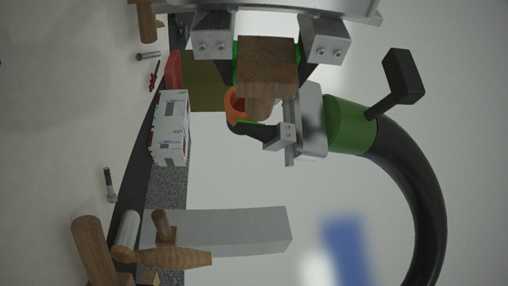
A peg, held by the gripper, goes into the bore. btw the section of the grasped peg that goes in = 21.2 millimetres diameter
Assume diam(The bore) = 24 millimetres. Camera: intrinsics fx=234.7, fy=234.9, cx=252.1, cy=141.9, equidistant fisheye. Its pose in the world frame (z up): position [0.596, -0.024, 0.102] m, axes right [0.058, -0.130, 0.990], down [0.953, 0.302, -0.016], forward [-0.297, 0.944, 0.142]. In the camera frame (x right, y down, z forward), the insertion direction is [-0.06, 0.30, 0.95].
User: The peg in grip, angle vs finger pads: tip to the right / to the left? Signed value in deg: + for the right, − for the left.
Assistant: 0

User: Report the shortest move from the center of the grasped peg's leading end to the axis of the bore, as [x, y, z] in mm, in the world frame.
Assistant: [-21.8, 0.8, -10.7]

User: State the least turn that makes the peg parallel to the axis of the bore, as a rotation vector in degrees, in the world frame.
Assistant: [-1, 0, -2]

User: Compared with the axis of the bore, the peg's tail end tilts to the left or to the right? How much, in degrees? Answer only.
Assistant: Left, 1°

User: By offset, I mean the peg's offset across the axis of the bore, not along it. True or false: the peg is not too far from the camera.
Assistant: True

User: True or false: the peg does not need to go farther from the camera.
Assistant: False

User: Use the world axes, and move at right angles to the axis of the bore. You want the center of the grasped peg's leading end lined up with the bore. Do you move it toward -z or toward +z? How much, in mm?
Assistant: -z, 10.7 mm

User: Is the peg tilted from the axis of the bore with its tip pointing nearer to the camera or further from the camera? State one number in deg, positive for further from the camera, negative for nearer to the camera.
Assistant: 2

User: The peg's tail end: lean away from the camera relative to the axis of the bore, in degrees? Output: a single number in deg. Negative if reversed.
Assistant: -2

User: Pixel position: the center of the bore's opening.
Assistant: [242, 99]

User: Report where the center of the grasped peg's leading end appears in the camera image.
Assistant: [258, 109]

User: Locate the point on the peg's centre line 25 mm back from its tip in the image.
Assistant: [260, 95]

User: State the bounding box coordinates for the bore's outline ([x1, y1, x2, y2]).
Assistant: [229, 88, 255, 111]

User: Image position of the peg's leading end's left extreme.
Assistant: [247, 108]

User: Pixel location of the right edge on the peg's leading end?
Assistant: [269, 111]

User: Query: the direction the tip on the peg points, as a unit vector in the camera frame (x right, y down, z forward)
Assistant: [-0.04, 0.27, 0.96]

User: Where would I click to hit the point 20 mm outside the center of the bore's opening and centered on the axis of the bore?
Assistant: [243, 88]

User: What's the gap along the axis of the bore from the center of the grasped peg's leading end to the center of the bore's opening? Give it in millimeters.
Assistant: 22.5 mm

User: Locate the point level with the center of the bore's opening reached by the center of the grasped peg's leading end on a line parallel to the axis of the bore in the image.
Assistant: [256, 121]
